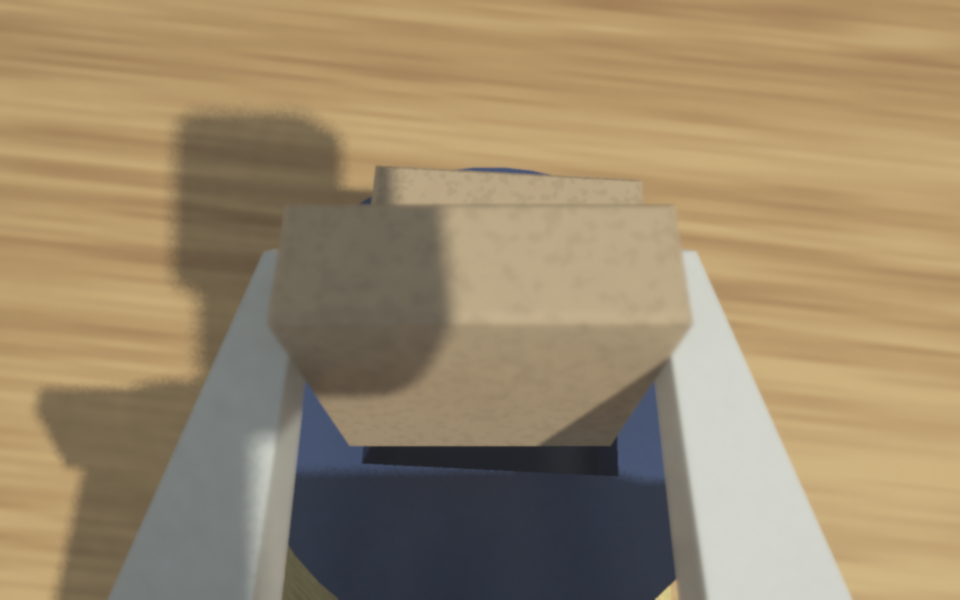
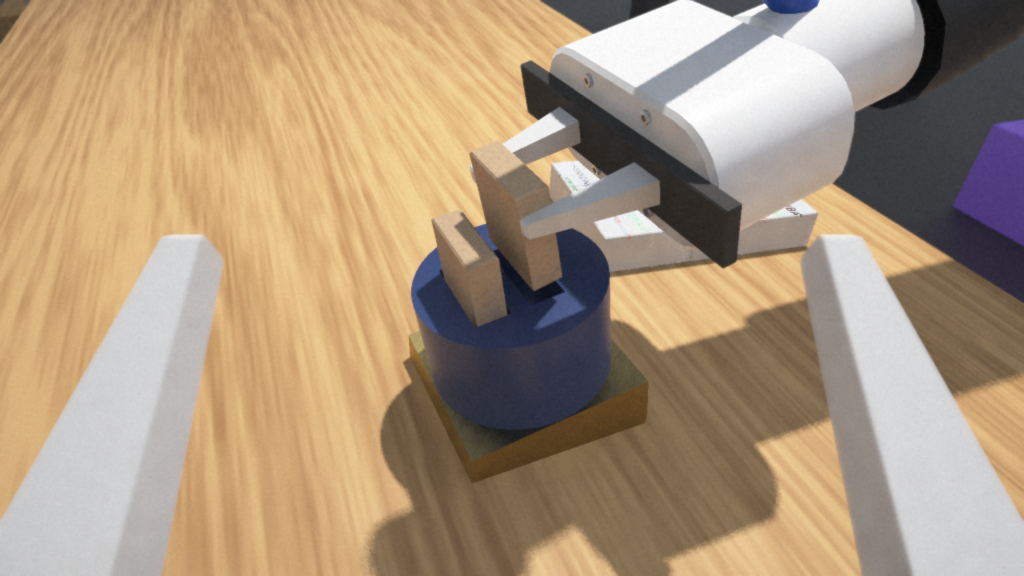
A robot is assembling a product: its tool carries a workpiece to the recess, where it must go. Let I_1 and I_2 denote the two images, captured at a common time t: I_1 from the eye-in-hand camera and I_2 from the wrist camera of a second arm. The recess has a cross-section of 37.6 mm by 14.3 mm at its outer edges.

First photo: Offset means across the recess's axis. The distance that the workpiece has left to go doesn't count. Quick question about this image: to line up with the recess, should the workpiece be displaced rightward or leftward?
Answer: It should be displaced rightward.

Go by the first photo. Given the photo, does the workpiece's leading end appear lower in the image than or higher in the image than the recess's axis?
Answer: Higher

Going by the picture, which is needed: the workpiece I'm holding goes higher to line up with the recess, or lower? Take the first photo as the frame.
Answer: lower

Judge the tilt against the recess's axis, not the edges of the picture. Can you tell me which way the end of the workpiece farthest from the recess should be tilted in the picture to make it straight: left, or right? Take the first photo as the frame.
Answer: Right

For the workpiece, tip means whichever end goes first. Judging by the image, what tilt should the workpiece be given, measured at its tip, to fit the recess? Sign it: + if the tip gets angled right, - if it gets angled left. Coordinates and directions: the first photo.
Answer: -2°

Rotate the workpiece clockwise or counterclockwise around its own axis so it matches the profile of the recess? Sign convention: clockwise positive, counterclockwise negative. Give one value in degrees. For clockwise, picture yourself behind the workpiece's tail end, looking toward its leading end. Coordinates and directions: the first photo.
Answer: 2

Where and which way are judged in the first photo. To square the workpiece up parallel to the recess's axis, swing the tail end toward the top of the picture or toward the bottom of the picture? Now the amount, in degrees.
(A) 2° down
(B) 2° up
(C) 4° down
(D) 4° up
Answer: C
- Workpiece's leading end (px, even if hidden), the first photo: (480, 405)
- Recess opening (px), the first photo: (492, 421)
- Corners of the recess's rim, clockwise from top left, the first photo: (371, 369), (615, 381), (618, 476), (361, 463)
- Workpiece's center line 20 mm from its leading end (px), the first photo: (480, 351)
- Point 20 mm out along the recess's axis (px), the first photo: (500, 387)
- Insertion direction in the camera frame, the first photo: [-0.03, 0.38, 0.93]
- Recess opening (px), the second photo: (525, 271)
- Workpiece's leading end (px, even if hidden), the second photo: (524, 259)
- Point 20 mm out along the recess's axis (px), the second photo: (520, 228)
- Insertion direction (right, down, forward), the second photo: [0.11, 0.76, 0.64]
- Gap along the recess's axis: 7.5 mm
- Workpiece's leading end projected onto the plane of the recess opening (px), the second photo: (526, 274)
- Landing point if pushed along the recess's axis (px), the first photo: (478, 417)
